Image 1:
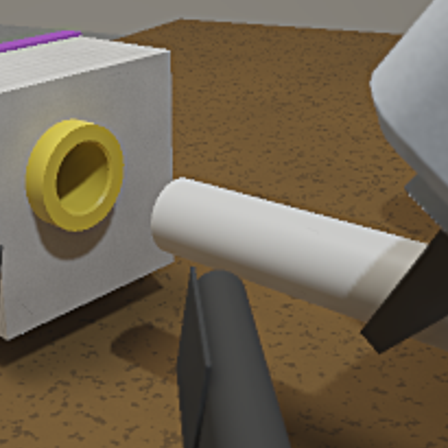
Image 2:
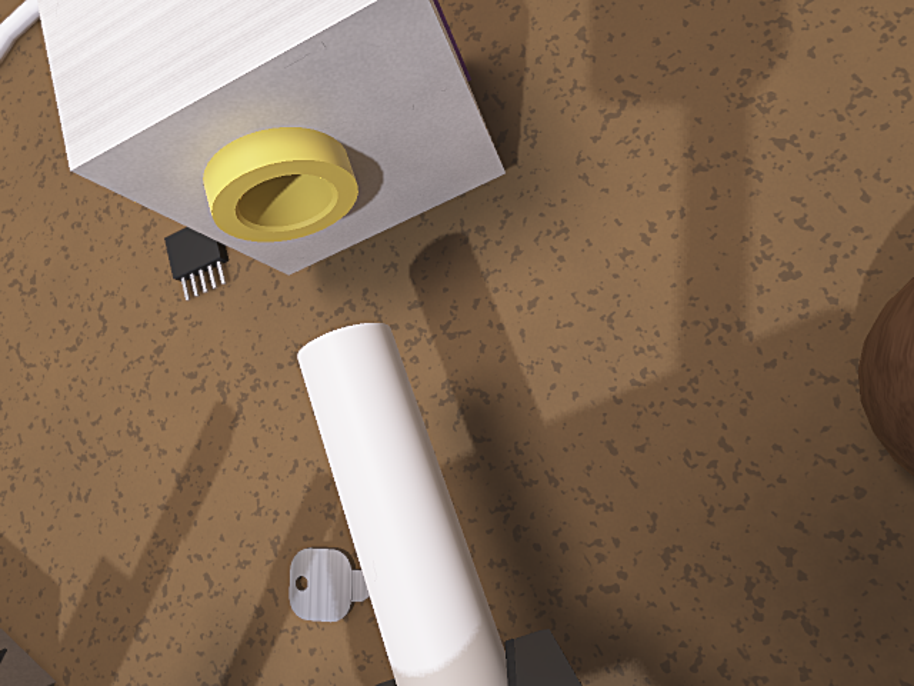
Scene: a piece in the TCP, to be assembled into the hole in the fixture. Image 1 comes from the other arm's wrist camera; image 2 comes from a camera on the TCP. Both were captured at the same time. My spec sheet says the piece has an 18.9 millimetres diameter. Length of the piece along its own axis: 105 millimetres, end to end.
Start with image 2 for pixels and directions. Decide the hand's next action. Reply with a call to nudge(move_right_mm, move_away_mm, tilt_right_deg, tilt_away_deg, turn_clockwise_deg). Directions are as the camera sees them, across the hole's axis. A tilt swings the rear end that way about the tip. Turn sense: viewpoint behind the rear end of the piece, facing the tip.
nudge(-2.8, -2.0, -1, 1, 0)
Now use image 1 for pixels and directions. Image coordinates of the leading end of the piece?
[176, 215]
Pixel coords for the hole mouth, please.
[85, 178]
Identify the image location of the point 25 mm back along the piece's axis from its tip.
[259, 241]
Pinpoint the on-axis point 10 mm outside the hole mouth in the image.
[110, 186]
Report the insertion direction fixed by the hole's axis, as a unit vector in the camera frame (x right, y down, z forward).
[-0.68, -0.22, 0.70]
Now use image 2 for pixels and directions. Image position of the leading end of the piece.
[345, 343]
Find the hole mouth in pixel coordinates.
[288, 205]
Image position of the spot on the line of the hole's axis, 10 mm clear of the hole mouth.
[300, 247]
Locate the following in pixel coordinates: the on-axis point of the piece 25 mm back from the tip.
[385, 465]
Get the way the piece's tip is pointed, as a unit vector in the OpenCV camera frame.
[-0.35, -0.90, 0.25]
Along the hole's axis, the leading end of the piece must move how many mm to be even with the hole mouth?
31.6 mm
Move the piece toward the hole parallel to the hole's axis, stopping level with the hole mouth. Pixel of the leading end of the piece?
[303, 206]
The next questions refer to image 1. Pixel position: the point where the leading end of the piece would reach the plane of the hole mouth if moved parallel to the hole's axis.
[90, 186]
